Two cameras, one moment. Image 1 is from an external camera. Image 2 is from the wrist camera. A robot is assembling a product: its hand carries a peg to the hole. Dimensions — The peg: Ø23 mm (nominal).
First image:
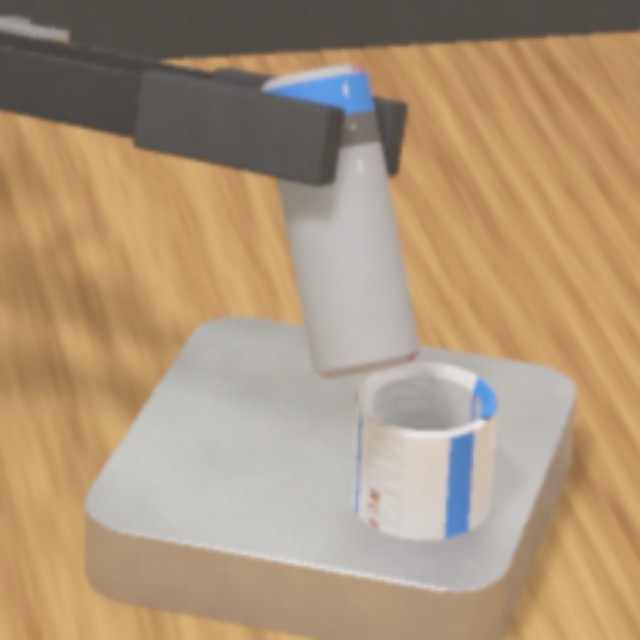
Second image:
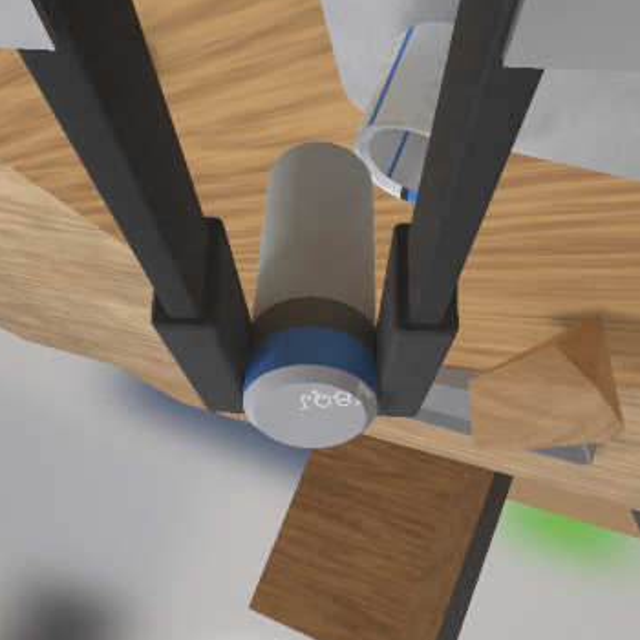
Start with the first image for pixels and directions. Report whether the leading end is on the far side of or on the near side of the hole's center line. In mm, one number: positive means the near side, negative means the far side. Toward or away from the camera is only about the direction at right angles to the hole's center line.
13.2
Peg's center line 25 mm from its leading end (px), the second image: (317, 261)
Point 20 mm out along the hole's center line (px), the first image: (431, 318)
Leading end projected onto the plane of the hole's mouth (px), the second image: (344, 128)
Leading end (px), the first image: (368, 370)
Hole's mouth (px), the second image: (414, 169)
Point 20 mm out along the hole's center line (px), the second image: (383, 244)
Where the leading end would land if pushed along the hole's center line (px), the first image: (366, 428)
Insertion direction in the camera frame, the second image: [0.36, -0.92, 0.18]
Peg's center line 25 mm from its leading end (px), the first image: (346, 252)
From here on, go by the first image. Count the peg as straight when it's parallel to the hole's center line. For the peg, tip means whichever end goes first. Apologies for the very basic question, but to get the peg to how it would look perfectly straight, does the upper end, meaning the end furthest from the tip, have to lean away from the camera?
No
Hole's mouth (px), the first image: (426, 398)
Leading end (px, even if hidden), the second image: (320, 183)
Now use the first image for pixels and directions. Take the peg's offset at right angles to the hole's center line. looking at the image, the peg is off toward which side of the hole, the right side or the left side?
the left side
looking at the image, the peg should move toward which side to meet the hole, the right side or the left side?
the right side
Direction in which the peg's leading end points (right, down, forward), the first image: [0.19, 0.98, 0.02]
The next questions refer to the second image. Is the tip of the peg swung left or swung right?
It's swung left.
